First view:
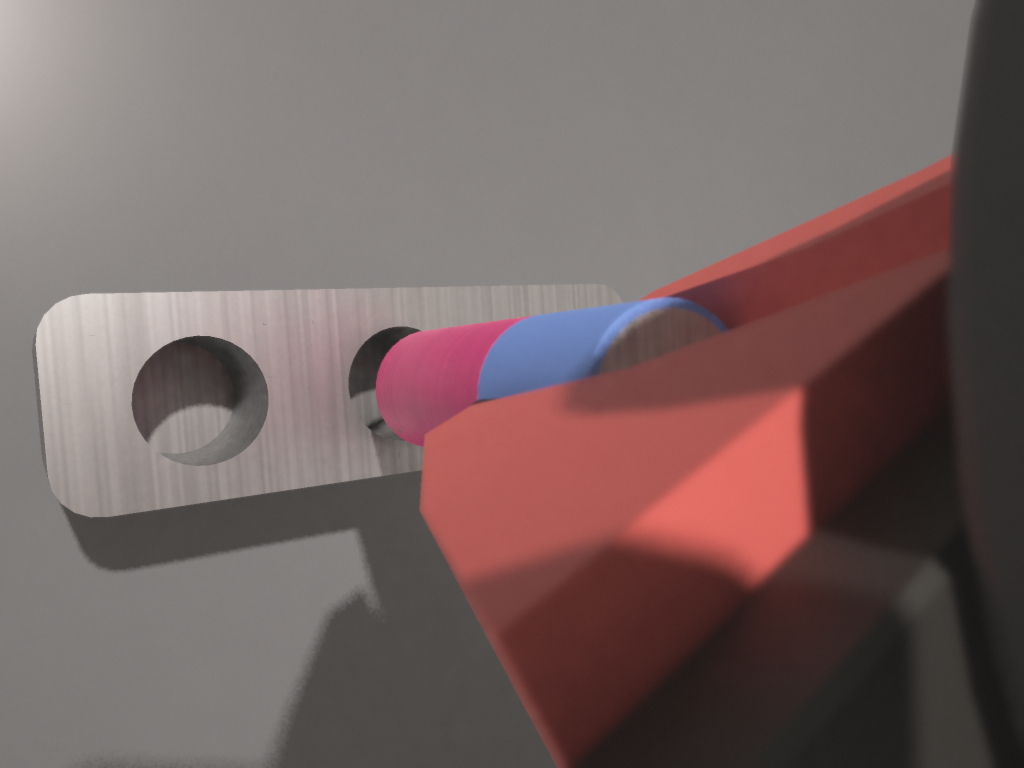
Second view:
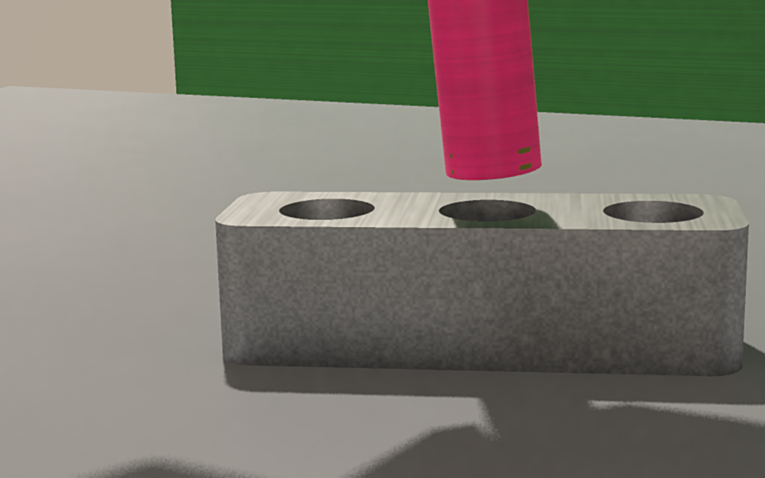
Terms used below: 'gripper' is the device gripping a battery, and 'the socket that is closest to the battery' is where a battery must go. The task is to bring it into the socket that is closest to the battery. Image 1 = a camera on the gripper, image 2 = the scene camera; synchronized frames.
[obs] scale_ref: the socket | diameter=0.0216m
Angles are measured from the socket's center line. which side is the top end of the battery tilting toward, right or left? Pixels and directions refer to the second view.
left

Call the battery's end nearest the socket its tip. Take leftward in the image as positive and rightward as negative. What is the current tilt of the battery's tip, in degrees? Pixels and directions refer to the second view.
-5°

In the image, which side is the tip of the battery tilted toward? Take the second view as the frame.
Right

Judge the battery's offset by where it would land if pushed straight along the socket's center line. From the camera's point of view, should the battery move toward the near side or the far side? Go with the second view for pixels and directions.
Toward the far side.

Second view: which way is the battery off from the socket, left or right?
right
